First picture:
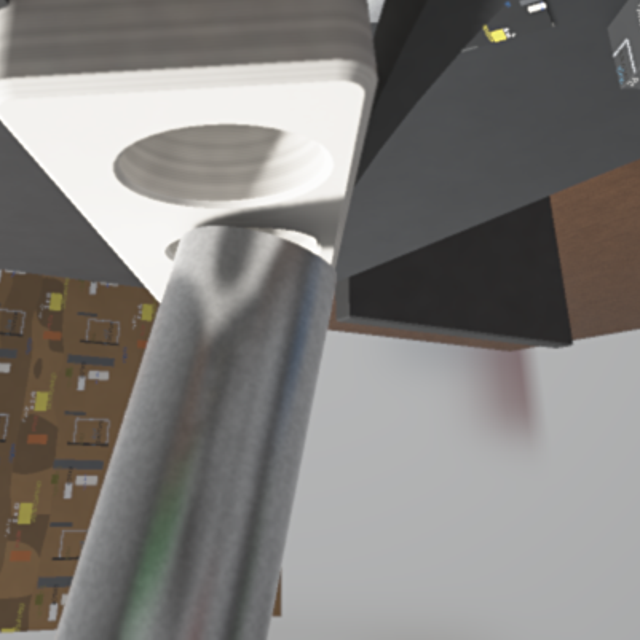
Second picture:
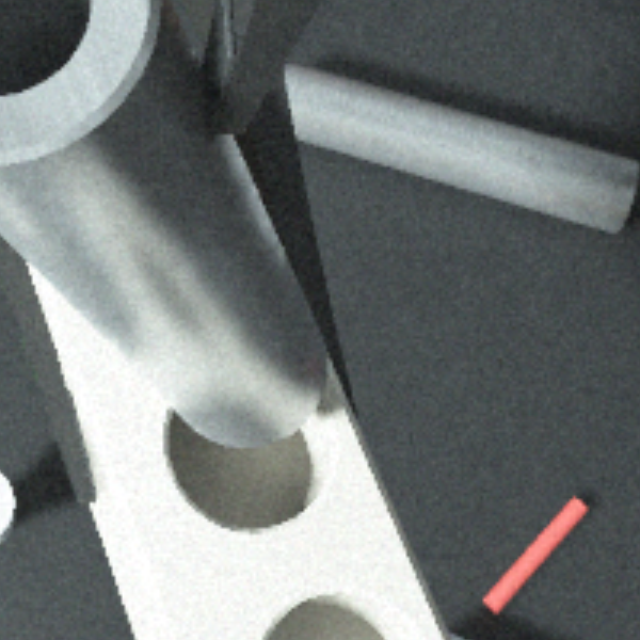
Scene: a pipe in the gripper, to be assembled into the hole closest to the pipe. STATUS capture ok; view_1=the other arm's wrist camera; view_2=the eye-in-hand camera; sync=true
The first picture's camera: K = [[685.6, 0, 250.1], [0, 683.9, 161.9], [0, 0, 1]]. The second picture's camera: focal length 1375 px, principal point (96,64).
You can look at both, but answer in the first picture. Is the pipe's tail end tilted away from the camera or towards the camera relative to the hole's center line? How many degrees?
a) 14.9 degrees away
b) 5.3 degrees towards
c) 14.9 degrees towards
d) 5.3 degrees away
b
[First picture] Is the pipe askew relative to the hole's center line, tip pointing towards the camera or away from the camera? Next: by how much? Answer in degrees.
Away, 5.3 degrees
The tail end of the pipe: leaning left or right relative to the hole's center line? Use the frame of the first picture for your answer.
Left
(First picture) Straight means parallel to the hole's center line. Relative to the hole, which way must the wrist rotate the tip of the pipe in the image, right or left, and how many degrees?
Left, 15.6 degrees
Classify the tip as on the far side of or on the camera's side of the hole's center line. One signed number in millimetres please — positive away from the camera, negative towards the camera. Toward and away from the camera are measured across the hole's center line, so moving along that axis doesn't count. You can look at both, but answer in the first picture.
-11.6
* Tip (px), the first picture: (257,262)
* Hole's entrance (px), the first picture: (243,251)
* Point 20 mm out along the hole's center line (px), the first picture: (246,358)
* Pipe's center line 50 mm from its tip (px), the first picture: (174,587)
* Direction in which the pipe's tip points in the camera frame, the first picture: [0.24, -0.85, 0.46]
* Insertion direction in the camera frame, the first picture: [-0.03, -0.92, 0.39]
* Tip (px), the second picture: (246,365)
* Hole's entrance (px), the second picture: (250,441)
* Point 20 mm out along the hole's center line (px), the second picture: (266,417)
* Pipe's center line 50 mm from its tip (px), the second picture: (187,280)
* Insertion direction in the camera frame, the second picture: [-0.02, 0.44, 0.90]
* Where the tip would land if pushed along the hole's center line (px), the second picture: (242,372)
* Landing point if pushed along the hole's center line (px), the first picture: (256,233)
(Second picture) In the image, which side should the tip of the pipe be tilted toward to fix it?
Left
